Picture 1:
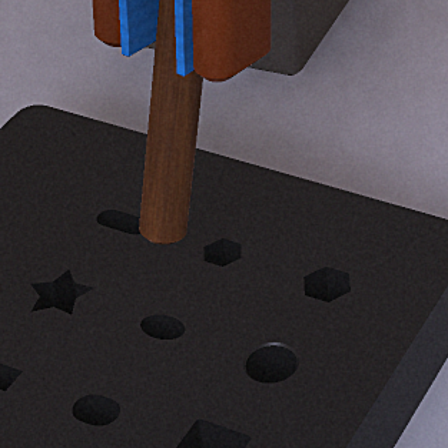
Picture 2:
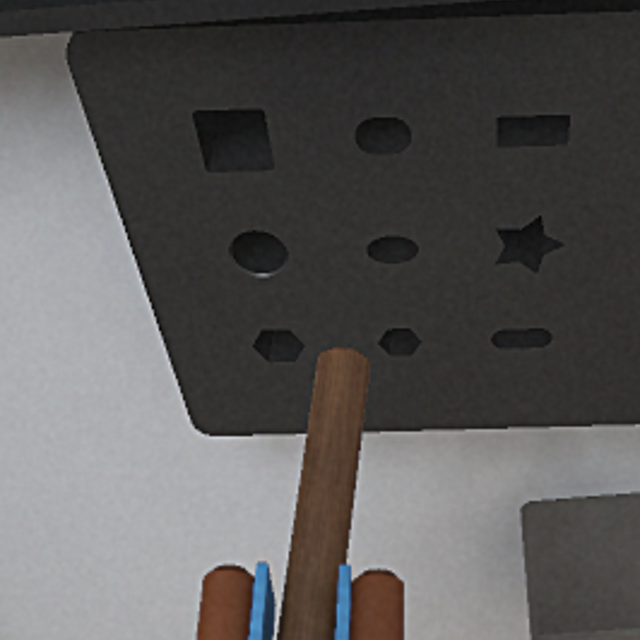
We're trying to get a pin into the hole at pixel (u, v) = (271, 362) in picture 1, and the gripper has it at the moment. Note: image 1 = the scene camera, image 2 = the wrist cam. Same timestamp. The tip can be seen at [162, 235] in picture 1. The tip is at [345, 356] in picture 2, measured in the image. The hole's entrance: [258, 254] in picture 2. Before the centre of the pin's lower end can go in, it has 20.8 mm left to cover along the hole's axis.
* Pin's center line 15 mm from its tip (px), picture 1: [172, 130]
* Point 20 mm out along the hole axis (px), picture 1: [257, 252]
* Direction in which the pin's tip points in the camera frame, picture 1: [-0.18, 0.84, 0.52]
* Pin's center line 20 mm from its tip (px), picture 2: [322, 525]
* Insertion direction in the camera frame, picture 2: [-0.01, -0.79, 0.61]
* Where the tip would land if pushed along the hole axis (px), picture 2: [352, 234]
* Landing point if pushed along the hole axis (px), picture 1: [183, 350]
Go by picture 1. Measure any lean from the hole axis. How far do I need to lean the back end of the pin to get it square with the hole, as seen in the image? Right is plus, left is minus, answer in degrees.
-13°
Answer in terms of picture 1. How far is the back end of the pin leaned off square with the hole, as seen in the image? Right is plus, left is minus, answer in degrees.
13°
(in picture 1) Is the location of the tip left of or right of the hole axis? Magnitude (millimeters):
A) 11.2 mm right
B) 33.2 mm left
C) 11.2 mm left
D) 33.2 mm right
C
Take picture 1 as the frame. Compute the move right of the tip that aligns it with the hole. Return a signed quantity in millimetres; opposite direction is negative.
11.2
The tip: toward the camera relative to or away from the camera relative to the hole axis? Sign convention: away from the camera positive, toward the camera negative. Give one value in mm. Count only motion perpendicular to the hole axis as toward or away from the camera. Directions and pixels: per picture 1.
4.9
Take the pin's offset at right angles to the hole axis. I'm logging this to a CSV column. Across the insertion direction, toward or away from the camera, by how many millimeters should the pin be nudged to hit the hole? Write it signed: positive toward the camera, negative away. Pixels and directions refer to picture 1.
4.9
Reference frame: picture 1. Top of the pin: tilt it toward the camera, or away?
Toward
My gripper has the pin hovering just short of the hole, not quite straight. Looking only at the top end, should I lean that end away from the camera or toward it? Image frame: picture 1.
Toward the camera.
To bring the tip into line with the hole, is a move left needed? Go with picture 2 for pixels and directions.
Yes
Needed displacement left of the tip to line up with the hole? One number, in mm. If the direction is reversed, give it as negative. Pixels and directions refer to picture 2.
11.1
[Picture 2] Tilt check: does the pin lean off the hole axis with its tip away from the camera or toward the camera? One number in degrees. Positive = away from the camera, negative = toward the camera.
-15
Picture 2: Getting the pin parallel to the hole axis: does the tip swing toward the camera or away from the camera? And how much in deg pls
Away, 15°
